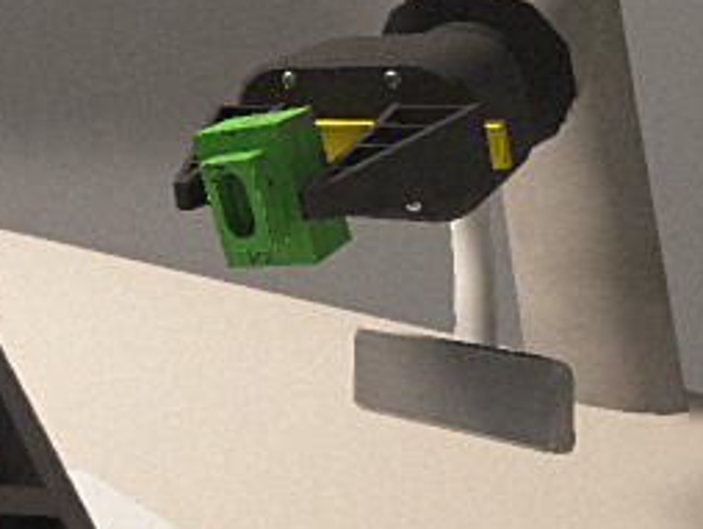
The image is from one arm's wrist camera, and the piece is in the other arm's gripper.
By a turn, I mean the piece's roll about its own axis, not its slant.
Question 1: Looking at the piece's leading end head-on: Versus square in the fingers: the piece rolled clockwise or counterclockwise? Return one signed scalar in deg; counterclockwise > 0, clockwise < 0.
9

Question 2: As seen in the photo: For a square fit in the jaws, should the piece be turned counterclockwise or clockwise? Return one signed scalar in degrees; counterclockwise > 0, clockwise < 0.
-9

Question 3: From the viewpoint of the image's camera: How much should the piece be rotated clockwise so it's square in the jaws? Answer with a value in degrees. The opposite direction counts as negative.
9

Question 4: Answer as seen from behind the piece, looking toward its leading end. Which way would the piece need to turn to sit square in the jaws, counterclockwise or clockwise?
counterclockwise
